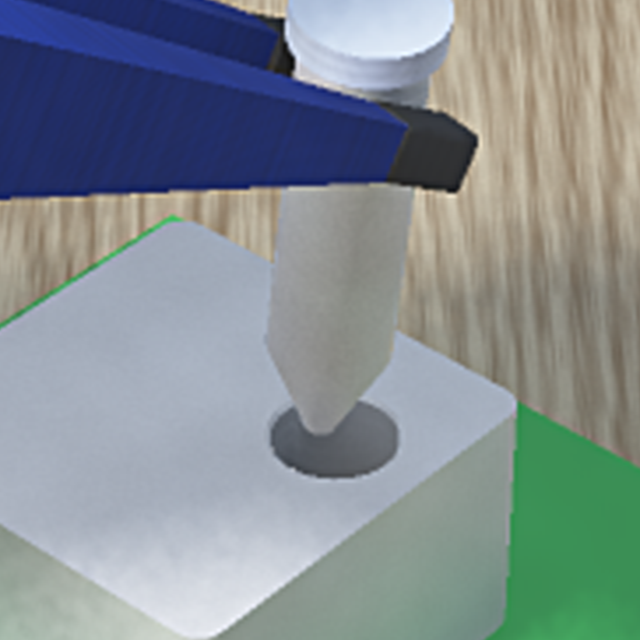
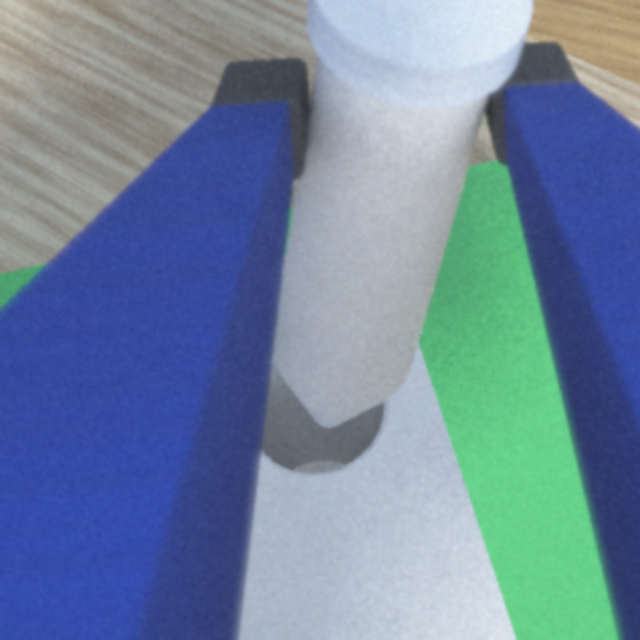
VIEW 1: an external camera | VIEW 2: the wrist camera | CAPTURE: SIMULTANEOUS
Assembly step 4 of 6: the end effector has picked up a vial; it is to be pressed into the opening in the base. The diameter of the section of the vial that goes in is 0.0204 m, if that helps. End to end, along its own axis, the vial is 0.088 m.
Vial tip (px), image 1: x=319, y=423
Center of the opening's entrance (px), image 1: x=335, y=434
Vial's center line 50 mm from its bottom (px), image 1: x=347, y=195
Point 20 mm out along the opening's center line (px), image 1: x=336, y=338
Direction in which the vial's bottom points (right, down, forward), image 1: [-0.13, 0.73, 0.67]
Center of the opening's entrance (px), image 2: x=316, y=403
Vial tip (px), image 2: x=328, y=411
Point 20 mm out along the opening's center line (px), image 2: x=314, y=331
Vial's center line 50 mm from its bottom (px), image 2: x=374, y=204
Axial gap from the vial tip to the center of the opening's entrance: 5.7 mm
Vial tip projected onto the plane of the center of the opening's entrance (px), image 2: x=329, y=430
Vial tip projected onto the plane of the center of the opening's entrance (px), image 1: x=319, y=450
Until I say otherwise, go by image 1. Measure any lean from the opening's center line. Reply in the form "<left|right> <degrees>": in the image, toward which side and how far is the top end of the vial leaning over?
right 4
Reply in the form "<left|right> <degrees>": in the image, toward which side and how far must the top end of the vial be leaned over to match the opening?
left 4
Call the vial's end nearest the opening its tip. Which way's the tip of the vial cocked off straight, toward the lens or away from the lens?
Away
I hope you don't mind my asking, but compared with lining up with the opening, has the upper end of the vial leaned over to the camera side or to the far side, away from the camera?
Camera side
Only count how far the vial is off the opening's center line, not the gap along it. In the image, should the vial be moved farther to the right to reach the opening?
Yes
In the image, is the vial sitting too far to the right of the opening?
No
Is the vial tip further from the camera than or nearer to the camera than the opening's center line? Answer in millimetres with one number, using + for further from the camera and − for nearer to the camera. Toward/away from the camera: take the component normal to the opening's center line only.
-4.2
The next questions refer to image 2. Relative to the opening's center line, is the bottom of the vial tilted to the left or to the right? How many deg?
Left, 7 degrees
